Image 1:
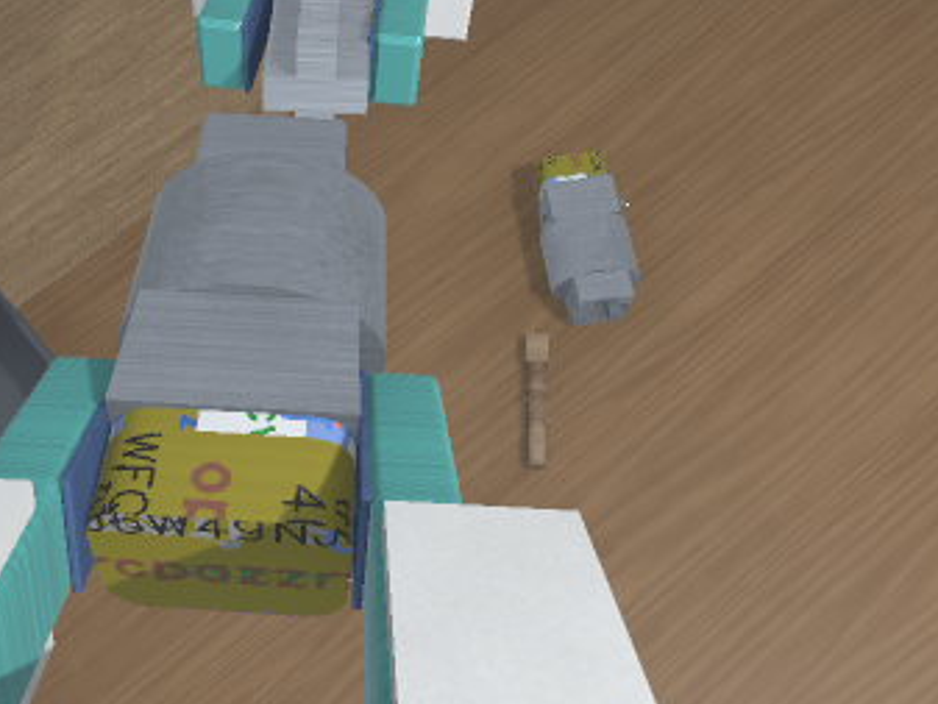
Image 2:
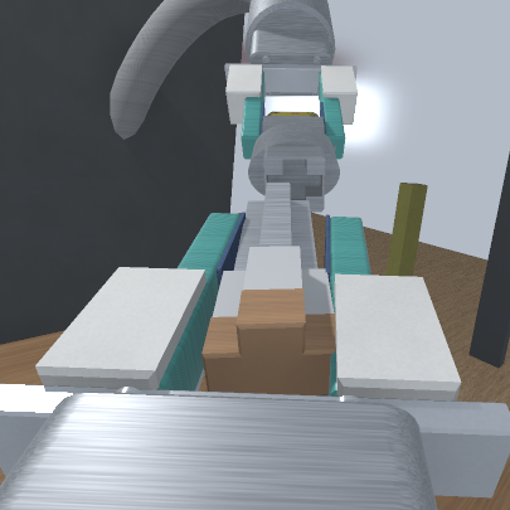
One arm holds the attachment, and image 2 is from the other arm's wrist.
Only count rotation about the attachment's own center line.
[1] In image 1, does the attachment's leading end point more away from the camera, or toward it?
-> away
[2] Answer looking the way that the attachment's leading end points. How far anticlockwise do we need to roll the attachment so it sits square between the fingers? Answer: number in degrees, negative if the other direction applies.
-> 0.0
